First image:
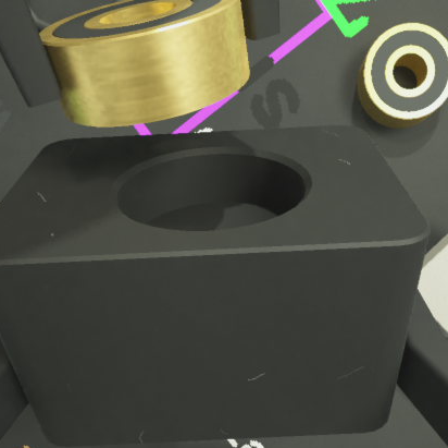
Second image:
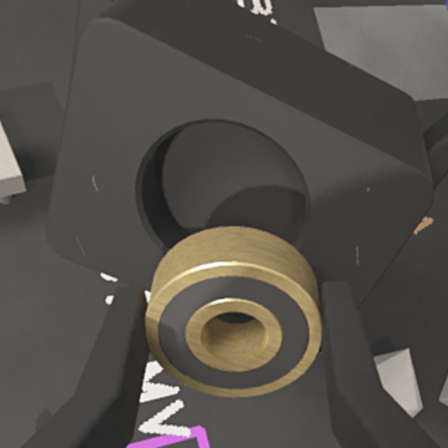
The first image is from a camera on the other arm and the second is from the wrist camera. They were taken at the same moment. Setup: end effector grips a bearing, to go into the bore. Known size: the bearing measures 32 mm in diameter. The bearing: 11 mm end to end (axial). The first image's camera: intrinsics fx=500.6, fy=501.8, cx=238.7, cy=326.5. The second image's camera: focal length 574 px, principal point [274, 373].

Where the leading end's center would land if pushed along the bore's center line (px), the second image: [244, 261]
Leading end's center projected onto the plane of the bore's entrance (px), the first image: [166, 164]
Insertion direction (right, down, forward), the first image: [0.04, 0.78, 0.63]
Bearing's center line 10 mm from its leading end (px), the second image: [234, 333]
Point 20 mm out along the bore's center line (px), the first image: [200, 52]
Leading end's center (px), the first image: [156, 88]
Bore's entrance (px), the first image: [210, 182]
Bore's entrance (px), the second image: [222, 209]
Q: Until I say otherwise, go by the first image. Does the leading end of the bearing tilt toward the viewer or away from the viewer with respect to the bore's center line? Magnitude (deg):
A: Away, 2.2°
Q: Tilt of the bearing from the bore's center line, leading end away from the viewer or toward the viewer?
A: Away
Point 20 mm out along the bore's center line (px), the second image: [203, 266]
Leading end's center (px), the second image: [235, 299]
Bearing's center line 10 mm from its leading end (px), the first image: [140, 22]
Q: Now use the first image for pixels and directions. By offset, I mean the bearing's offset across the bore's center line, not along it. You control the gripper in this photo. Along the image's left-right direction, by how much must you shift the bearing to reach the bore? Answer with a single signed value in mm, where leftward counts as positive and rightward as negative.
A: -7 mm
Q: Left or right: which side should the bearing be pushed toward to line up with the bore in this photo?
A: right
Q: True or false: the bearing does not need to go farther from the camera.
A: True
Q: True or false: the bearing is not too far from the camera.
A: False
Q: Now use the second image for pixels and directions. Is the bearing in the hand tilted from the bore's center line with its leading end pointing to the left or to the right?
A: Left
